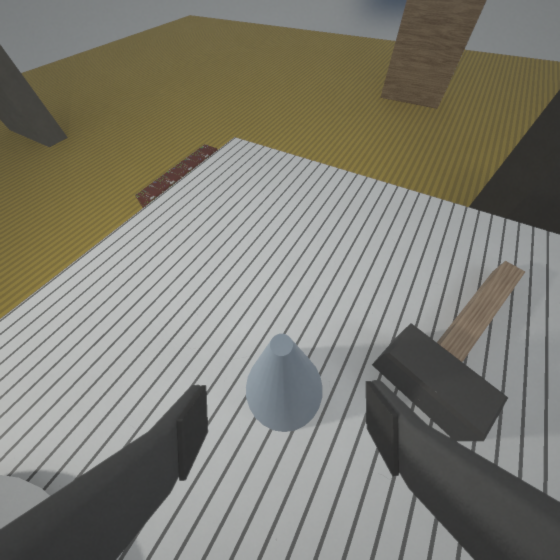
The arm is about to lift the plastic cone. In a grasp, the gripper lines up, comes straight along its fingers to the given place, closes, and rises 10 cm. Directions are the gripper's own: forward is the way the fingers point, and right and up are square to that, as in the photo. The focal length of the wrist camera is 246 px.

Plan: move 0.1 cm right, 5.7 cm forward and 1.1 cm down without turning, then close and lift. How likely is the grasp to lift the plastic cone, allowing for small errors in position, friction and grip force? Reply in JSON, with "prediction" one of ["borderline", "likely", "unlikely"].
{"prediction": "borderline"}

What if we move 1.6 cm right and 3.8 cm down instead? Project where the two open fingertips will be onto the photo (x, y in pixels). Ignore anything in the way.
(250, 500) and (406, 496)

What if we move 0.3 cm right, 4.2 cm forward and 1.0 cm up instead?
(234, 350) and (344, 347)

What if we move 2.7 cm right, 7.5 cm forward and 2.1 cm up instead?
(277, 319) and (367, 317)

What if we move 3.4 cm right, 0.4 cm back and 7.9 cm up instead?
(286, 204) and (457, 199)

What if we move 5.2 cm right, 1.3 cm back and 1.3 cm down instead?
(346, 462) and (529, 458)

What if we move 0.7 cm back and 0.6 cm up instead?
(201, 403) and (371, 399)

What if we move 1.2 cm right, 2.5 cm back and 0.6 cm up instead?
(219, 432) and (433, 427)
